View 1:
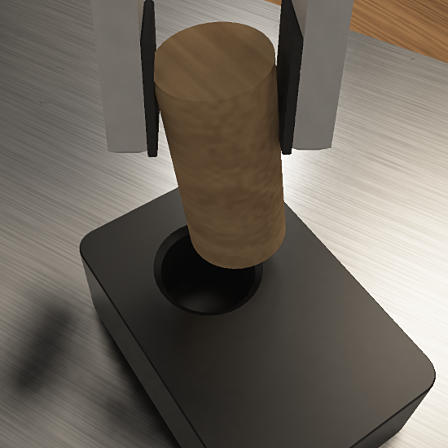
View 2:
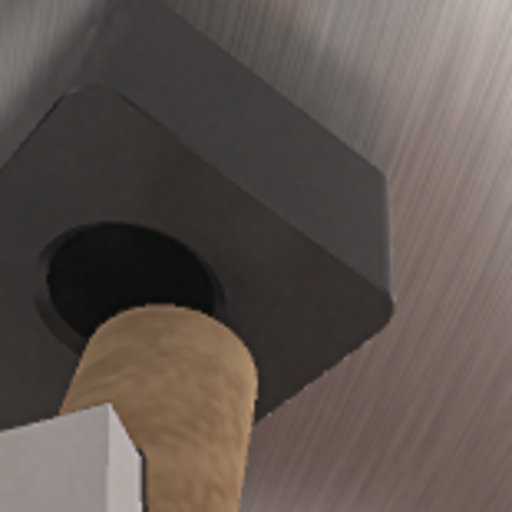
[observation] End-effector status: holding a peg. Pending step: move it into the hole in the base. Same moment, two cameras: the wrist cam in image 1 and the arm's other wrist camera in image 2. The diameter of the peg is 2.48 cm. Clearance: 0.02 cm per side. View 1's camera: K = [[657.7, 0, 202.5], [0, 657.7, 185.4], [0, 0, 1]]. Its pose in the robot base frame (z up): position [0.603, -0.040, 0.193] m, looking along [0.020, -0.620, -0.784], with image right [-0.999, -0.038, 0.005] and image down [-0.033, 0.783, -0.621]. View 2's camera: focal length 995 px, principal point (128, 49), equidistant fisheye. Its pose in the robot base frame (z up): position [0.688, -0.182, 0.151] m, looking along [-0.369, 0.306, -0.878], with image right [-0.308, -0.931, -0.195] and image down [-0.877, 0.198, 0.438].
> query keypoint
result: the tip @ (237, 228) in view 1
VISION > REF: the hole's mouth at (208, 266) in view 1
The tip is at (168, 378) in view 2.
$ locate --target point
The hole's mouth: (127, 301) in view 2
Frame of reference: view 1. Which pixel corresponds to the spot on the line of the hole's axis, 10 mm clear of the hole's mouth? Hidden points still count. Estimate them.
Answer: (208, 245)
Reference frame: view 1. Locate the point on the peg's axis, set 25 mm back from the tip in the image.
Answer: (227, 162)
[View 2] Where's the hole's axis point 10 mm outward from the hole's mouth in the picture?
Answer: (113, 348)
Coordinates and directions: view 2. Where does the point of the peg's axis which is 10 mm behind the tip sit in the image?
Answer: (156, 423)
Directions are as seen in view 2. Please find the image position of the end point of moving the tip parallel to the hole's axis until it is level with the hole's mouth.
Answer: (179, 334)
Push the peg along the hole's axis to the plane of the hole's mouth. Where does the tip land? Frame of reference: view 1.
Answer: (236, 248)
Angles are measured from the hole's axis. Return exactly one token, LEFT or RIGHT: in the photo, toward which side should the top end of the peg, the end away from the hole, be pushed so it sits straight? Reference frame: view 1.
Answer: RIGHT
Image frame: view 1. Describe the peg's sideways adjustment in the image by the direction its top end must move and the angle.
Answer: Right, 8°
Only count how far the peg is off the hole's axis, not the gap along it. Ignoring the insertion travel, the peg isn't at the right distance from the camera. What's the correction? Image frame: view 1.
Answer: Bring it closer to the camera.
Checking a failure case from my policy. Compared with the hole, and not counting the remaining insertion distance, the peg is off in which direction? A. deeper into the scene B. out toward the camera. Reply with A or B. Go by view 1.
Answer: A
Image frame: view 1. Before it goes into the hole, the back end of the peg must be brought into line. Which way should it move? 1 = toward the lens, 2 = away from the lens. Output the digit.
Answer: 1
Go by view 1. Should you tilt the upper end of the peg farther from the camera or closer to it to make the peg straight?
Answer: closer
